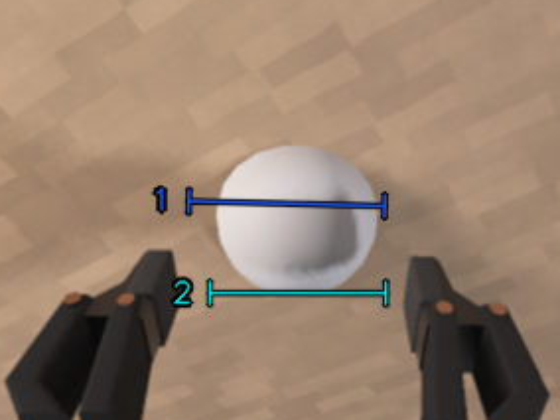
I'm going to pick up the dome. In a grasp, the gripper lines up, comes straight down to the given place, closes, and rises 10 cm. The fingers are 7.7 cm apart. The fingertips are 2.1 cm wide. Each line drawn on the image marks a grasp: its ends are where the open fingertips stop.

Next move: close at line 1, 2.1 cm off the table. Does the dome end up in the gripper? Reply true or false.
false
